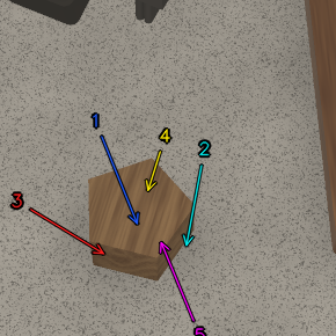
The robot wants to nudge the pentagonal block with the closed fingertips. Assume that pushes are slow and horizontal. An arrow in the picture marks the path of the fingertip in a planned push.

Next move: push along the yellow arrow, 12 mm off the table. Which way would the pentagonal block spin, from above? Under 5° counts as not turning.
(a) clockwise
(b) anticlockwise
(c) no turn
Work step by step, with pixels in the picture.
The push goes from (160, 151) to (148, 190).
In the picture, it goes mostly down.
The center of mass is at (137, 220). Projected to the push's height, it's at (137, 225).
The push's line passes through the center of mass.
Pushing down, through the center of mass, slides it with almost no turn.
Answer: c
